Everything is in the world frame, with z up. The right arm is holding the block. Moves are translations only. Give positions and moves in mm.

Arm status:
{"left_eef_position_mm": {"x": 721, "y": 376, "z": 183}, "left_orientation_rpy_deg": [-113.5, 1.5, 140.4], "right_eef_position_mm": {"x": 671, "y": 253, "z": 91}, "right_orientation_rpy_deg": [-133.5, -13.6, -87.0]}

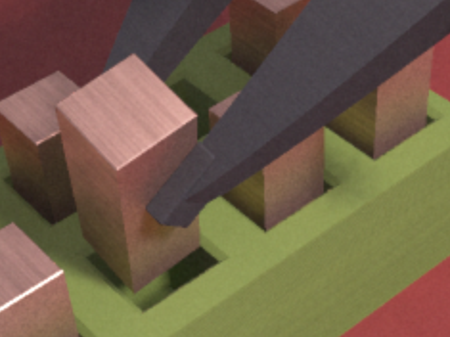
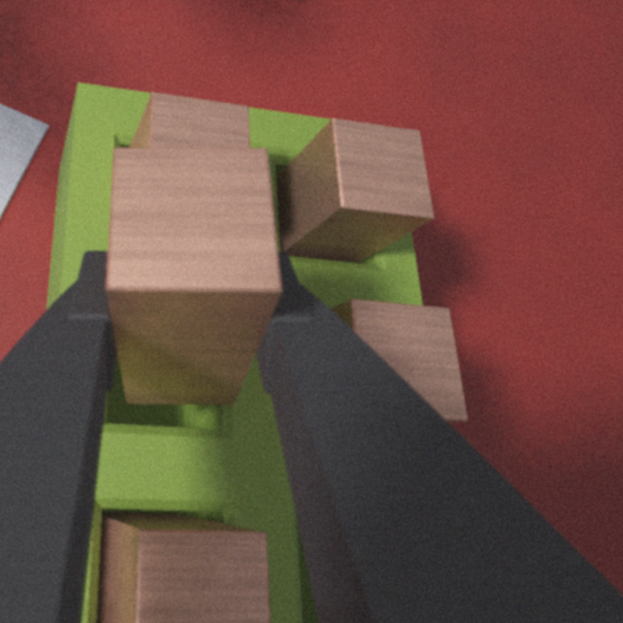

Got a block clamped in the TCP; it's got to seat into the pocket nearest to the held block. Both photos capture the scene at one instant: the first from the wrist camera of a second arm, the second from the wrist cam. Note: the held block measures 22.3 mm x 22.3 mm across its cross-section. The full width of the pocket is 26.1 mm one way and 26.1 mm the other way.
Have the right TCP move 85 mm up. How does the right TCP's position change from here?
{"x": 0, "y": 0, "z": 85}
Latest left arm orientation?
[-113.5, 1.5, 140.4]
